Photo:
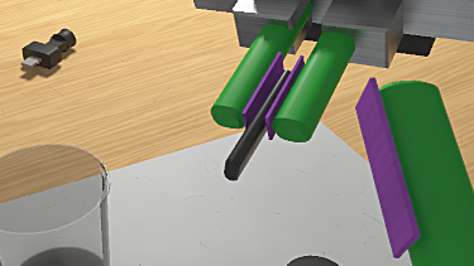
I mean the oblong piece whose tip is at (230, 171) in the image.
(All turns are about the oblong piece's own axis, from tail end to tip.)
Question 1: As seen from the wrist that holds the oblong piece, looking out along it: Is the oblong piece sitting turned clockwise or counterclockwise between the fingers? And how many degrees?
counterclockwise, 17°
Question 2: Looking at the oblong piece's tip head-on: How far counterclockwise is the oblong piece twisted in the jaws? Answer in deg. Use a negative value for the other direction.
-17
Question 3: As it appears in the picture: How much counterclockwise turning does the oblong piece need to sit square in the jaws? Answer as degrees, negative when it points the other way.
17
